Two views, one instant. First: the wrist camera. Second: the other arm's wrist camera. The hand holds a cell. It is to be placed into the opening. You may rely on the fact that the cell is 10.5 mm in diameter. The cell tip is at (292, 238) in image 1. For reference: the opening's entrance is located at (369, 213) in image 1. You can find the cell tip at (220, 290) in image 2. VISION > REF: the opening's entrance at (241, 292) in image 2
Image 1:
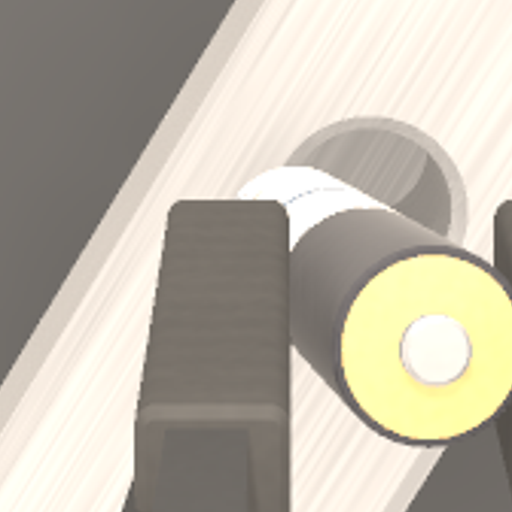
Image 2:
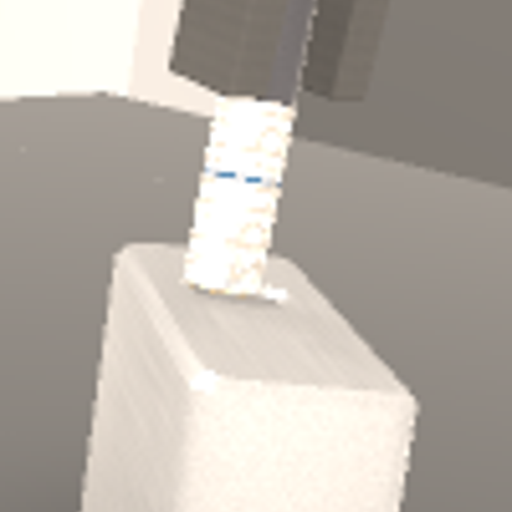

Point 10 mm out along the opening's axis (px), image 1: (375, 245)
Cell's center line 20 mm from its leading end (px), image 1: (344, 278)
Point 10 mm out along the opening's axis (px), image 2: (251, 223)
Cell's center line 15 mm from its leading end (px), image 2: (241, 183)
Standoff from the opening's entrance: 1 mm
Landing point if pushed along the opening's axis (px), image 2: (219, 297)
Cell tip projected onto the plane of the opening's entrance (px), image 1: (292, 234)
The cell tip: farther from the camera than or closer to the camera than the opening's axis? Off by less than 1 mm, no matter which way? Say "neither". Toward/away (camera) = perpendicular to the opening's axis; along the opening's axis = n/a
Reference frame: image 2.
Closer
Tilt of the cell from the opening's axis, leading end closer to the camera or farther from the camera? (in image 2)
Closer
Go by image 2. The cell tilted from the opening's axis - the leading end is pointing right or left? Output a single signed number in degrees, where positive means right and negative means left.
-2
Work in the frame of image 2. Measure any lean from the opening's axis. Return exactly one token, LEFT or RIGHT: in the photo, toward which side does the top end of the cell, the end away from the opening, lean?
RIGHT
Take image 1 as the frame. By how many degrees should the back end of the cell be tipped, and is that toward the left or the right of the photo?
9°, toward the left.
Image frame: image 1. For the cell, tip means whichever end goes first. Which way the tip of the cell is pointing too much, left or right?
It points too much to the left.
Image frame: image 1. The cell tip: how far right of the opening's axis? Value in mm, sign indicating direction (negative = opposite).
-6
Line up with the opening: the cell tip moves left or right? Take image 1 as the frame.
Right
